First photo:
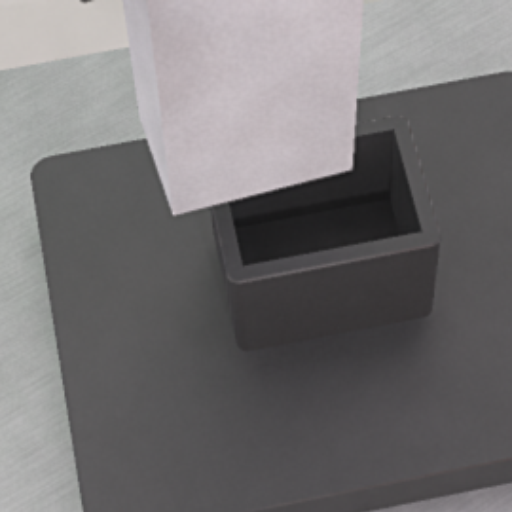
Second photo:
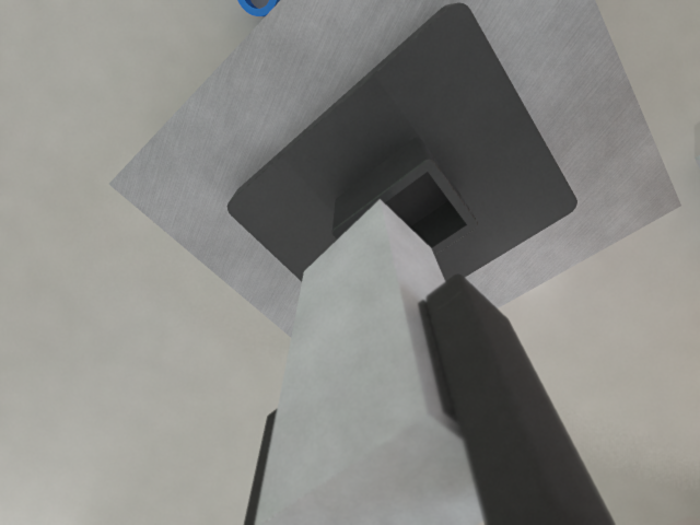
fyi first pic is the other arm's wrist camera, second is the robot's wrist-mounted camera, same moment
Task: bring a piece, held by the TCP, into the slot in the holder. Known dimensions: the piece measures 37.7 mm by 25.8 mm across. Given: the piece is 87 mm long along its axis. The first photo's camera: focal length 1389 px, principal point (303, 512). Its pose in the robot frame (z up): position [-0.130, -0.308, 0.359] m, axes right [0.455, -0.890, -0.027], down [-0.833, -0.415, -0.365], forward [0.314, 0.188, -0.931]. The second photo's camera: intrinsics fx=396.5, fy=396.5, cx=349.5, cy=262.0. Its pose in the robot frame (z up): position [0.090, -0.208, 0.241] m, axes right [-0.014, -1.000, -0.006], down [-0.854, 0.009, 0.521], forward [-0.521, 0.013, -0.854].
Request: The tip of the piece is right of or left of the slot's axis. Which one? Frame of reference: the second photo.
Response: Left
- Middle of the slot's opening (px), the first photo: (319, 196)
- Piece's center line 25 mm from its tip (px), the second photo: (370, 299)
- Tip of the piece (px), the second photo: (366, 260)
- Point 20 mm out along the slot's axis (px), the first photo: (318, 139)
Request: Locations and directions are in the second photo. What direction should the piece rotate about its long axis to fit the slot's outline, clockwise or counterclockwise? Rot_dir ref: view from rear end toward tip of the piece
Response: Clockwise
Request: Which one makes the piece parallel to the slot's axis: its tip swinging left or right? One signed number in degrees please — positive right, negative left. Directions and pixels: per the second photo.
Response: +1
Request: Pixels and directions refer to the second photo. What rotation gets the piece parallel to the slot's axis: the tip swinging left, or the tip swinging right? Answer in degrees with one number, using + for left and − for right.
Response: -1
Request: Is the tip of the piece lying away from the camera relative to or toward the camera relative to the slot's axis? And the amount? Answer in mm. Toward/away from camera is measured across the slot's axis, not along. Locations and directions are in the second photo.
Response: 1.9 mm away
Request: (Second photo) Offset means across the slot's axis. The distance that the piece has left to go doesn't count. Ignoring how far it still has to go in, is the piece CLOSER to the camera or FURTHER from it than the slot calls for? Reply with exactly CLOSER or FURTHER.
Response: FURTHER
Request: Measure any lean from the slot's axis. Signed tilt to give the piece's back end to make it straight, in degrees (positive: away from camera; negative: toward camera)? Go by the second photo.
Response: +3°
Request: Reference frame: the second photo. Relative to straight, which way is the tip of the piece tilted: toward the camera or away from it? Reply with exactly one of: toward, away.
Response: away
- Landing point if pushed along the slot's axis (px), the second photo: (365, 239)
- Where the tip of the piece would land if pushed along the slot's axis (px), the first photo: (249, 186)
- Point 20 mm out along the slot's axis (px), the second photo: (411, 256)
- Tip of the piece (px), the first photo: (244, 143)
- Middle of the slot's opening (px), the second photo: (404, 229)
